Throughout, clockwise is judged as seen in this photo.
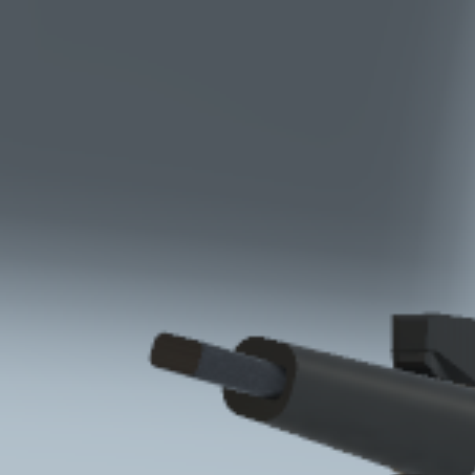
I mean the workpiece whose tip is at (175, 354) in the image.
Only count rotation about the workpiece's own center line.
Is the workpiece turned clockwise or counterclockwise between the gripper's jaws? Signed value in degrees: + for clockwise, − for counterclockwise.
16
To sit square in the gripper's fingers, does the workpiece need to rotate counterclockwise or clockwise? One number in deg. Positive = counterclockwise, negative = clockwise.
16
